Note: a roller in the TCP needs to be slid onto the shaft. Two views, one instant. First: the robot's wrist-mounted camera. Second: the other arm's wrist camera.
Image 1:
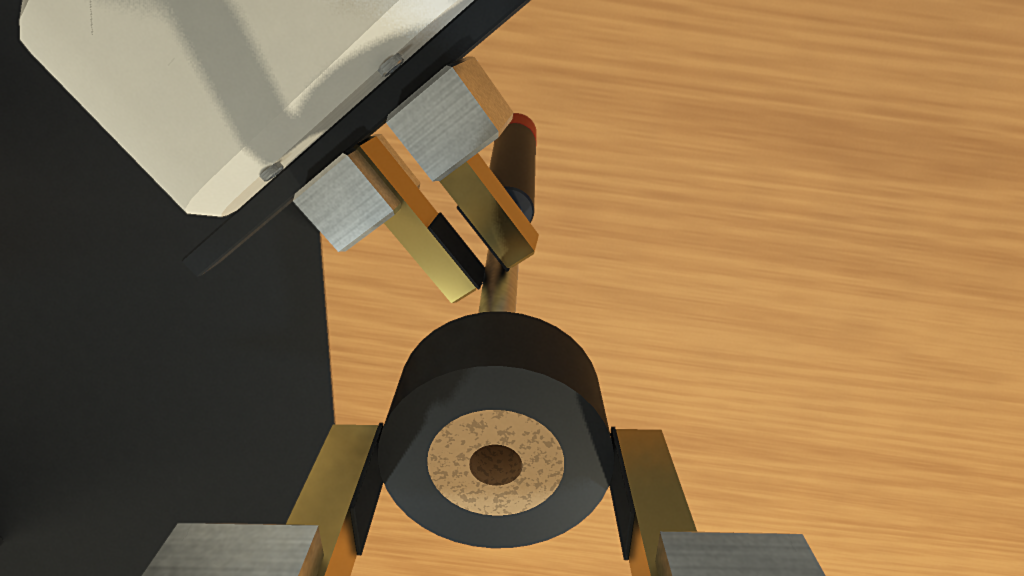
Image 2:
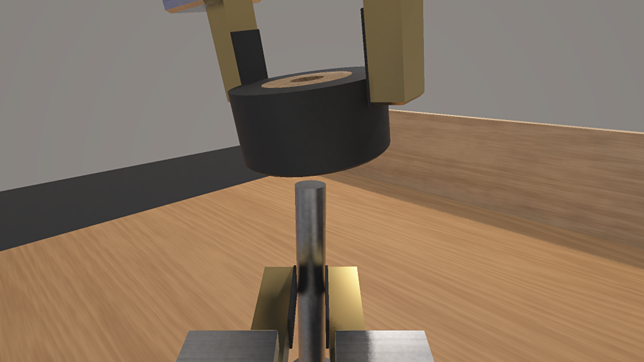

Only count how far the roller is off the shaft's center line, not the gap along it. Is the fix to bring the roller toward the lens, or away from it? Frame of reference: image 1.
Toward the lens, 5.0 mm.
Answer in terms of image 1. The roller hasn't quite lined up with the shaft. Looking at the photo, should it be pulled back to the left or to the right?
It should be pulled back to the left.
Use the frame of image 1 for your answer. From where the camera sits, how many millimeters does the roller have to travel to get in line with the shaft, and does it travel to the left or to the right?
2.2 mm, to the left
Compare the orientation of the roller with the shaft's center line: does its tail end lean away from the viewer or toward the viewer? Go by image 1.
toward
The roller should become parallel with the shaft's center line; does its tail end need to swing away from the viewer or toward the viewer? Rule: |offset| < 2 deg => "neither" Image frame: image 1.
away
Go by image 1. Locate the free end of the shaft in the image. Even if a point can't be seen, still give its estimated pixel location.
(493, 350)
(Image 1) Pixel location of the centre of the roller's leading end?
(499, 397)
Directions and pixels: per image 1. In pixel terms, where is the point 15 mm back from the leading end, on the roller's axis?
(496, 449)
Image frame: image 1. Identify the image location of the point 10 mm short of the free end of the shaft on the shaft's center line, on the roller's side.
(489, 385)
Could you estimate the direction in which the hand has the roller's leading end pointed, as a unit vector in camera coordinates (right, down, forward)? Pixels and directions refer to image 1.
[0.01, -0.43, 0.90]
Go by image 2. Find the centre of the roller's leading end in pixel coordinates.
(316, 149)
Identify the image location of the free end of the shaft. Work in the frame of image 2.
(310, 184)
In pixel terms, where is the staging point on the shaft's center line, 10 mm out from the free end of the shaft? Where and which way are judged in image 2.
(309, 147)
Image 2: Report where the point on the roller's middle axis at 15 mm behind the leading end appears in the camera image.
(308, 94)
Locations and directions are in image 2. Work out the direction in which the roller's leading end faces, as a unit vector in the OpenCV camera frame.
[0.13, 0.91, 0.39]
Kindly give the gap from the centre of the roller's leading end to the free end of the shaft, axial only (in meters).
0.0083 m
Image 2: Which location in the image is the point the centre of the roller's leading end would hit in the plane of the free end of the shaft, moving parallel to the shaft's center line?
(317, 179)
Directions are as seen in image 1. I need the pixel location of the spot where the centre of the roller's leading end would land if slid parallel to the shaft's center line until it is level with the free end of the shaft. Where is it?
(502, 368)
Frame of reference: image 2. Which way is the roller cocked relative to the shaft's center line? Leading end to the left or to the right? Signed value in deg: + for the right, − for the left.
+8
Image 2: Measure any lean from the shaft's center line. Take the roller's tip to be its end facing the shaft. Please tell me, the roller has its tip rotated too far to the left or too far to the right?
Too far to the right.
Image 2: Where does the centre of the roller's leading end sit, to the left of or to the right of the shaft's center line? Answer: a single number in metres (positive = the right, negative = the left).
+0.0018
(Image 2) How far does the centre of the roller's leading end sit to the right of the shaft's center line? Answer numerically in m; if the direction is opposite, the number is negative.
+0.0018
